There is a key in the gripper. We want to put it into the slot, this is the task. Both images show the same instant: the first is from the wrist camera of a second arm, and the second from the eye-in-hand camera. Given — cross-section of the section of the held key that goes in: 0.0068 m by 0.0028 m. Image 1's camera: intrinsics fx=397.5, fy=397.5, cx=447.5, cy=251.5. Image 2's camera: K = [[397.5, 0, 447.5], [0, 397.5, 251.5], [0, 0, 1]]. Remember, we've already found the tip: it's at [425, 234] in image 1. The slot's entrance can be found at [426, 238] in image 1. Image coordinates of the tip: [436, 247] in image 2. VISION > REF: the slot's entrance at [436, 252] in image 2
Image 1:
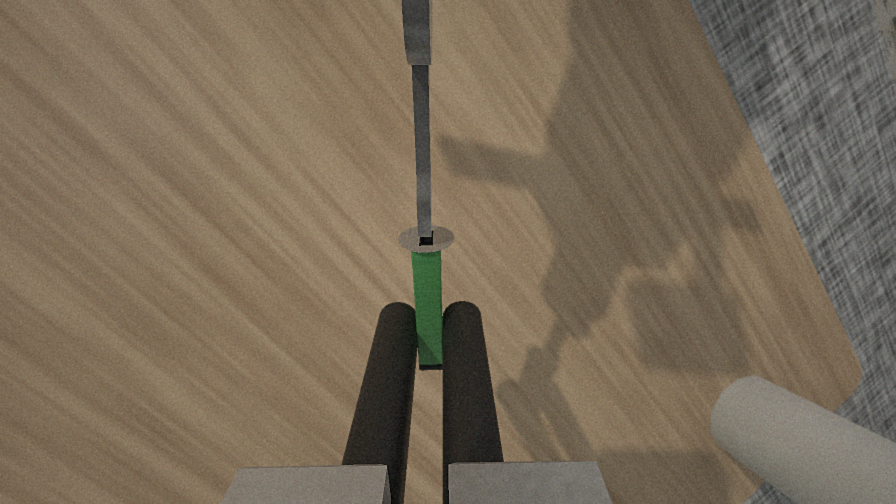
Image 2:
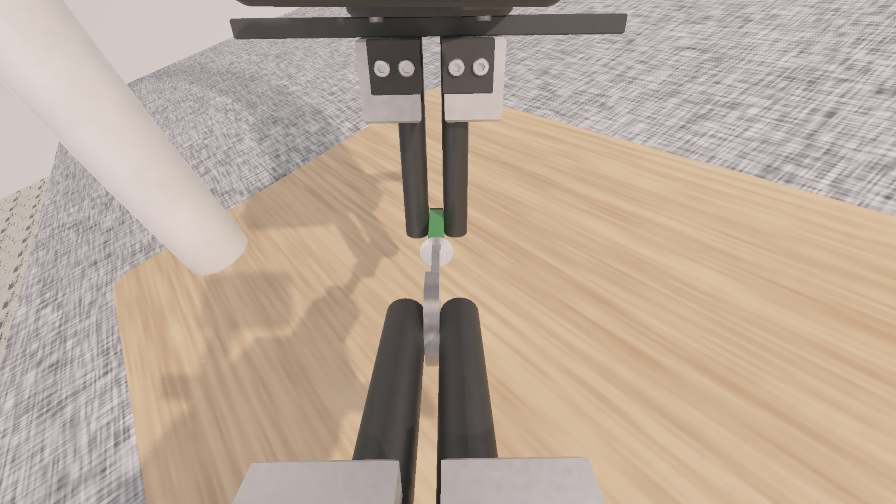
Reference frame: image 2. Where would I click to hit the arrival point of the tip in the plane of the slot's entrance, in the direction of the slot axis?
[436, 244]
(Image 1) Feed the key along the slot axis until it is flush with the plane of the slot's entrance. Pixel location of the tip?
[425, 245]
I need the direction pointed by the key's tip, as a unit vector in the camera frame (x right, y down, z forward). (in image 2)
[-0.01, -0.43, 0.90]
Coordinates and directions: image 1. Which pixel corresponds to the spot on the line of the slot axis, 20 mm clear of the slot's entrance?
[422, 150]
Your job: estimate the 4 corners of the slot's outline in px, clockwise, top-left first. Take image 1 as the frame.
[420, 230], [433, 230], [432, 245], [418, 245]
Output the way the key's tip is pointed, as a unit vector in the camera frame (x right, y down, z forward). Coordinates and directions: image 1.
[-0.01, 0.86, 0.51]
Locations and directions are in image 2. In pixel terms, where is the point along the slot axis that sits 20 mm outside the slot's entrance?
[436, 277]
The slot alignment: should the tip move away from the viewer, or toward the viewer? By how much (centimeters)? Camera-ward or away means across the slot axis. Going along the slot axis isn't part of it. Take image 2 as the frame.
0.31 cm away
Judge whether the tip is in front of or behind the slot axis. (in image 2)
in front
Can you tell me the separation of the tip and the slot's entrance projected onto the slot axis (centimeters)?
0.25
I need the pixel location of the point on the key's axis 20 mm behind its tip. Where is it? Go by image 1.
[422, 142]
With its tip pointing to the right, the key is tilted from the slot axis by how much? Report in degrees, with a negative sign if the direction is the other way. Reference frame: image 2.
+1
